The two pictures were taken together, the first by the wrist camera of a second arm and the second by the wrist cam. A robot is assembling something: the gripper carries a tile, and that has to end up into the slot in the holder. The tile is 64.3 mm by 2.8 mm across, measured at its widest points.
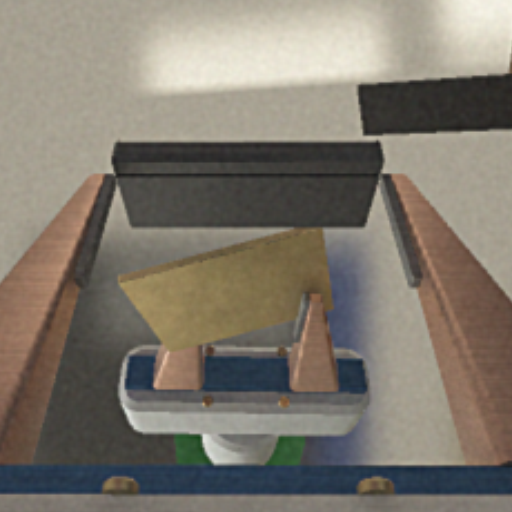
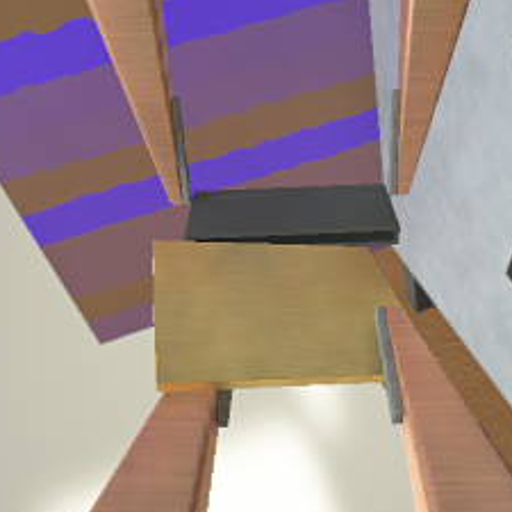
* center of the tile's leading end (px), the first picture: (219, 252)
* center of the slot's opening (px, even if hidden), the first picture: (247, 217)
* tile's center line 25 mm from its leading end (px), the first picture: (235, 290)
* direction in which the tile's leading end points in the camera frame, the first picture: [-0.18, -0.64, -0.74]
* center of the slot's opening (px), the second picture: (292, 239)
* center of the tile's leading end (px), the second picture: (264, 247)
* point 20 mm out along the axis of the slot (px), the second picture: (295, 277)
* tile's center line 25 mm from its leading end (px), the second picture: (281, 298)
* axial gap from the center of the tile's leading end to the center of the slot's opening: 11.2 mm
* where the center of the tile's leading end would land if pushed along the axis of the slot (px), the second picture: (265, 227)
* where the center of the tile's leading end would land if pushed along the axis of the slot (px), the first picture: (218, 231)

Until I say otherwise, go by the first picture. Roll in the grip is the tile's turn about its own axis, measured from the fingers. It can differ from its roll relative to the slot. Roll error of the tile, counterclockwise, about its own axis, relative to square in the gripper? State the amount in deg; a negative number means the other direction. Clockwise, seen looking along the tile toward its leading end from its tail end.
-11

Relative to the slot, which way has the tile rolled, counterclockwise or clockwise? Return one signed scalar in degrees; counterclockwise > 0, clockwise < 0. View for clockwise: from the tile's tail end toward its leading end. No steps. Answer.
-11

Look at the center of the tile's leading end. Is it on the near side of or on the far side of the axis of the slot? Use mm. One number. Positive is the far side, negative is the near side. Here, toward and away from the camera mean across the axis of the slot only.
-4.4

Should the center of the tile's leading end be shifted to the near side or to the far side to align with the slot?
far side

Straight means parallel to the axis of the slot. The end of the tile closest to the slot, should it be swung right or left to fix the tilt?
It should be swung right.

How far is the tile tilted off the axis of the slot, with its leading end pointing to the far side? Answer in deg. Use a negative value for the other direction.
1

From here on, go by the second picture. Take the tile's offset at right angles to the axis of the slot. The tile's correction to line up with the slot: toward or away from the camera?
Away

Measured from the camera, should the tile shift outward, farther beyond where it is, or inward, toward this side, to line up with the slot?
Outward

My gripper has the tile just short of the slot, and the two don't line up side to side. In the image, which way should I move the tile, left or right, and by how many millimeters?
Right, 8.7 mm
